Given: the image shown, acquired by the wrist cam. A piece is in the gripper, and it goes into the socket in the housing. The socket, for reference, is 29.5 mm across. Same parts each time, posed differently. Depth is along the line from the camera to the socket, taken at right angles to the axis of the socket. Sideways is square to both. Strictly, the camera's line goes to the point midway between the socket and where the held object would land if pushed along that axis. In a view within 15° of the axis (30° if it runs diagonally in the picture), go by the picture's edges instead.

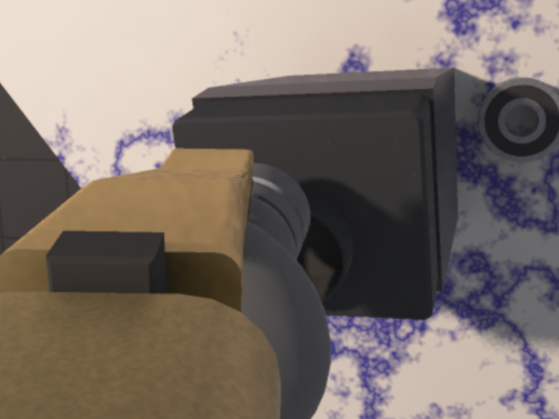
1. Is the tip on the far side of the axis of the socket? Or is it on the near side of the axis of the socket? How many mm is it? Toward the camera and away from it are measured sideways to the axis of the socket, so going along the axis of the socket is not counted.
10 mm to the near side
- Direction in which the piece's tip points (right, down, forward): [0.21, -0.34, 0.92]

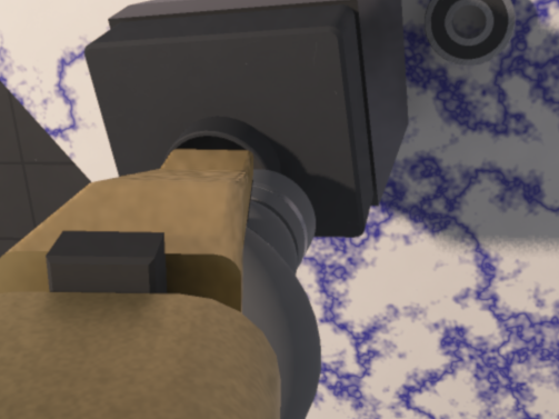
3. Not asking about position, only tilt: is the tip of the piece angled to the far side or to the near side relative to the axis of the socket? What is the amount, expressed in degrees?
7 degrees to the far side
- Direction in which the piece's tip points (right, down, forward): [0.26, -0.31, 0.91]

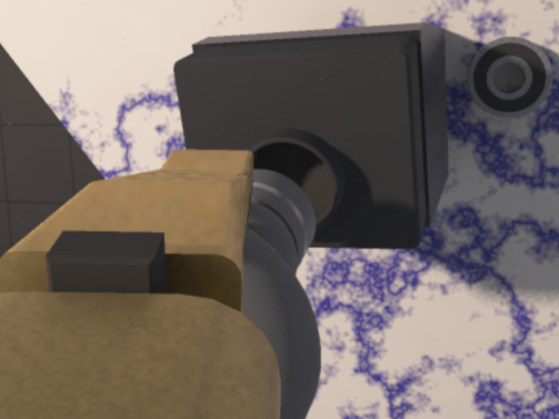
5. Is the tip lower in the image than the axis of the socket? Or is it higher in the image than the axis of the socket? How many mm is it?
0 mm
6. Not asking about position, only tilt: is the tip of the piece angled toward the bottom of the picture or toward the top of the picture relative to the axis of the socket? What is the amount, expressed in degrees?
0 degrees
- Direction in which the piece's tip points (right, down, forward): [0.26, -0.31, 0.91]

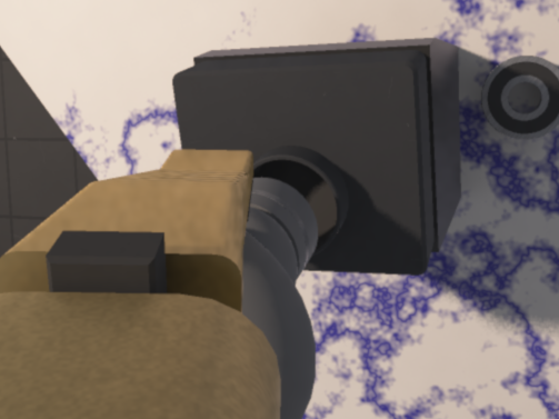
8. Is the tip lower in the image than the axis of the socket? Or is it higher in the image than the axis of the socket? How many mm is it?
1 mm lower
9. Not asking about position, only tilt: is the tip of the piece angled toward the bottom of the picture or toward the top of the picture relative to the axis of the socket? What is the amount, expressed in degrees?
0 degrees
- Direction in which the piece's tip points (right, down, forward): [0.29, -0.28, 0.92]

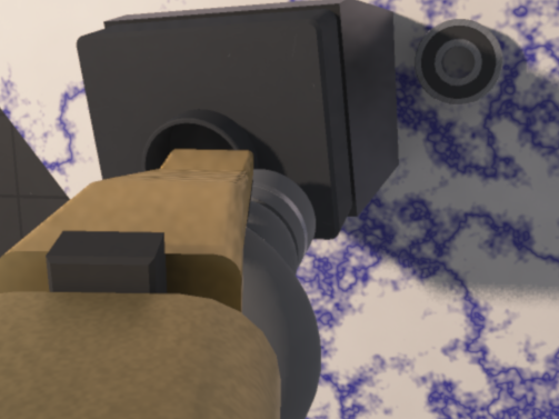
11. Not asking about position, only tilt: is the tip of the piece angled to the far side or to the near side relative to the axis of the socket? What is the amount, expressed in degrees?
0 degrees
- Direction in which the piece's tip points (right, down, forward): [0.26, -0.31, 0.91]

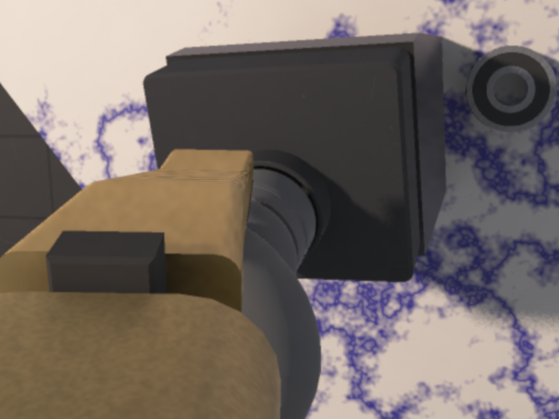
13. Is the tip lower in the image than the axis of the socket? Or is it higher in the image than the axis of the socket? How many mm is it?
0 mm
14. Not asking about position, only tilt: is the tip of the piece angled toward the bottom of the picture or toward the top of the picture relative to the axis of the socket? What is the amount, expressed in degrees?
0 degrees
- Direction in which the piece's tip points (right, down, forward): [0.26, -0.31, 0.91]
